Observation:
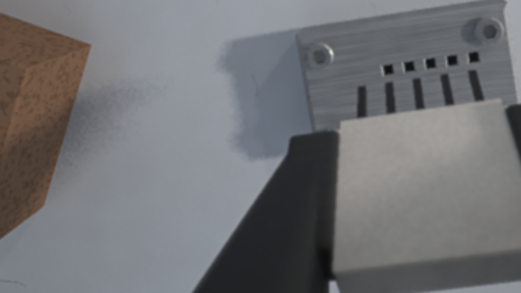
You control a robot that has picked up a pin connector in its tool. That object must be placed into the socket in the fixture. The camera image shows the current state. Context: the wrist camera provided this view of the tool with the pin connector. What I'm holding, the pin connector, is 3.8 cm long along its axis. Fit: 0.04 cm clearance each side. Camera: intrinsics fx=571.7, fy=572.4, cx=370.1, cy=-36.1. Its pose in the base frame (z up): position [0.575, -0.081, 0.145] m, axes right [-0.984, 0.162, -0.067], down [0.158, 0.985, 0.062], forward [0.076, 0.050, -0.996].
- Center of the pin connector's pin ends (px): (416, 81)
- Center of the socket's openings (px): (430, 63)
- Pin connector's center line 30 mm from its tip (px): (434, 222)
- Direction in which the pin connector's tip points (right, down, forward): [-0.01, -0.46, 0.89]
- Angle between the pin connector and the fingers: 0.0°
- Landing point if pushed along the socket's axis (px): (415, 47)

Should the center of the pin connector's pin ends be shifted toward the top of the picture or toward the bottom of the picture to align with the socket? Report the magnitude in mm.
Down, 4 mm

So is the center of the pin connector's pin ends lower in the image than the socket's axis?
No

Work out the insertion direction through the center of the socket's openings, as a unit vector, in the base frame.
[0.00, 0.00, -1.00]

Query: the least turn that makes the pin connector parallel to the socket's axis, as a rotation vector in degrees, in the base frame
[24, 0, 0]

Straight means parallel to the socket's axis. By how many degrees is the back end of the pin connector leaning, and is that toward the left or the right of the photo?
4.0°, toward the right.

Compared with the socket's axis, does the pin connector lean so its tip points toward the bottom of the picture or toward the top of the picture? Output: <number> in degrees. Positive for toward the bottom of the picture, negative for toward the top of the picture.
-24.0

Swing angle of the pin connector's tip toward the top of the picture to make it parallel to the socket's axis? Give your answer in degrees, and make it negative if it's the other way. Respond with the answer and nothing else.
-24.0

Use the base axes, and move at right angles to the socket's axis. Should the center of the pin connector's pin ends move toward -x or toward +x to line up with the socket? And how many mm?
-x, 3 mm

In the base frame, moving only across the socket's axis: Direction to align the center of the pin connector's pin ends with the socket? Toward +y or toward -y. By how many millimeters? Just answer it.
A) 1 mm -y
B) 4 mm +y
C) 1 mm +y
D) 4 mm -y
B
